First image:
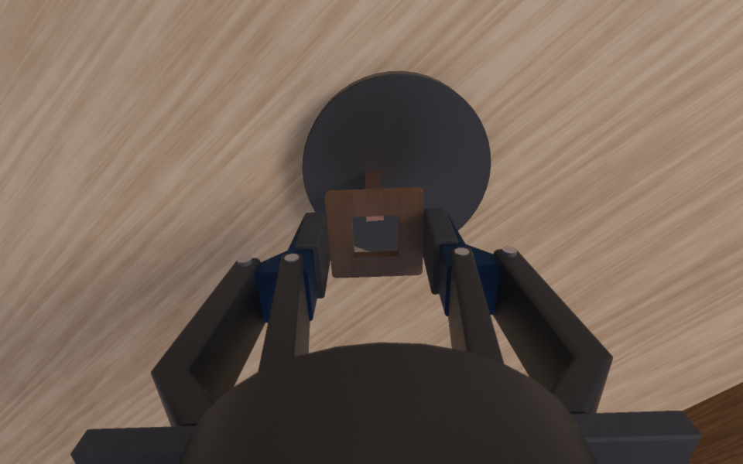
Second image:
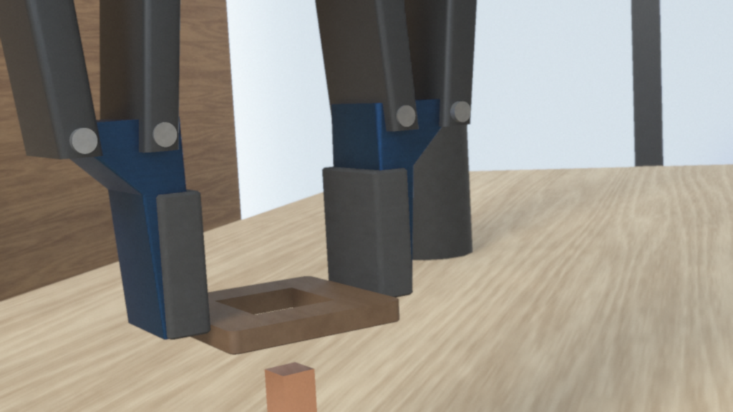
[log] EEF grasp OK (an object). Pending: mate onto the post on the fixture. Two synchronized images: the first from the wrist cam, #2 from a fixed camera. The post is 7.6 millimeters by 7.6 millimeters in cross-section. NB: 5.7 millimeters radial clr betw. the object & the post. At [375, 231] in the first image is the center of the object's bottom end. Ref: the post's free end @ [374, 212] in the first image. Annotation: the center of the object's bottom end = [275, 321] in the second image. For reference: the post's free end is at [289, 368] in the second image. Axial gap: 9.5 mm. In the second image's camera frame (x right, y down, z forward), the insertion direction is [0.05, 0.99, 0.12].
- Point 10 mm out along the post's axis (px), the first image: [374, 223]
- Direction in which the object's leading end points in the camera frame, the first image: [-0.01, -0.46, 0.89]
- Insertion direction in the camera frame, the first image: [-0.01, -0.46, 0.89]
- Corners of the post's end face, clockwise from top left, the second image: [264, 369], [295, 361], [314, 368], [283, 376]
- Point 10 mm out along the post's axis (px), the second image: [286, 322]
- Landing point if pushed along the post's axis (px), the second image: [278, 365]
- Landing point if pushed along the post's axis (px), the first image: [375, 222]
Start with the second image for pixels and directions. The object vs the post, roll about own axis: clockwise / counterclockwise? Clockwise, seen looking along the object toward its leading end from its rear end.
Clockwise
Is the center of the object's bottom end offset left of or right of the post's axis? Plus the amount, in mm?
Left, 2 mm
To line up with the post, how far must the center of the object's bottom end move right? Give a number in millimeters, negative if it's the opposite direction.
2
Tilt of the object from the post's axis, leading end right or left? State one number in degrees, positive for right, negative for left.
0
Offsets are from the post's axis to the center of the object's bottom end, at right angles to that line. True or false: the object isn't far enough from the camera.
False
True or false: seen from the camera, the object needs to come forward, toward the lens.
True
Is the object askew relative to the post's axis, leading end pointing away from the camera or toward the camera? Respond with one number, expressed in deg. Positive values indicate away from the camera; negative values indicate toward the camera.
0
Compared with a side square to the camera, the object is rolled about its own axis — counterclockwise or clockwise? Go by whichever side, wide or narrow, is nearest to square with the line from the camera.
Counterclockwise
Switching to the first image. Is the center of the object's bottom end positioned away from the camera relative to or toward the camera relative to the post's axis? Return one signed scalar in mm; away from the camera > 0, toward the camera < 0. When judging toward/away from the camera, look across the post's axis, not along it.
4
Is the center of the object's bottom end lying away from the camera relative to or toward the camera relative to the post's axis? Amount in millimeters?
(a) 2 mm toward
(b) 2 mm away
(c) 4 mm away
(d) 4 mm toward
c
